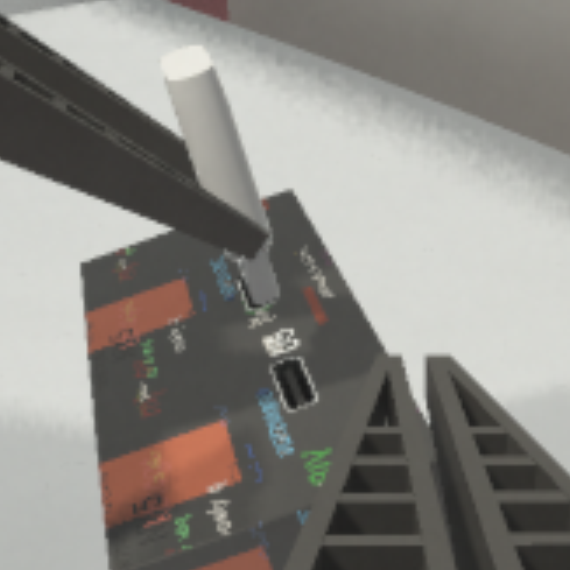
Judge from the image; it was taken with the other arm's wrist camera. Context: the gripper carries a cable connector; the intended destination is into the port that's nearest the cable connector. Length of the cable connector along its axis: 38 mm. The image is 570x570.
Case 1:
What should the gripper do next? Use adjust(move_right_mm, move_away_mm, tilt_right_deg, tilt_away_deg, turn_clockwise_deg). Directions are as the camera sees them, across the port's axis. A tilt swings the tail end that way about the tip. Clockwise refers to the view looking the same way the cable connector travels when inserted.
adjust(-0.1, 0.2, 0, 0, 0)
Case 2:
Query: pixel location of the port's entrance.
(293, 382)
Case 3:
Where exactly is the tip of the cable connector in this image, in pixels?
(260, 282)
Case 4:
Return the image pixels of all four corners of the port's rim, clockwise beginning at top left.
(271, 365), (297, 355), (317, 401), (288, 411)
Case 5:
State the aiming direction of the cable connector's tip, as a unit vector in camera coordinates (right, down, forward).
[0.27, 0.82, 0.51]
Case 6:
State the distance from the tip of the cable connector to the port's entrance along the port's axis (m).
0.0195 m
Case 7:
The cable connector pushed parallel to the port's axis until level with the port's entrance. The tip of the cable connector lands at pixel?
(294, 383)
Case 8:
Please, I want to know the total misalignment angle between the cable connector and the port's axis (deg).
0 degrees
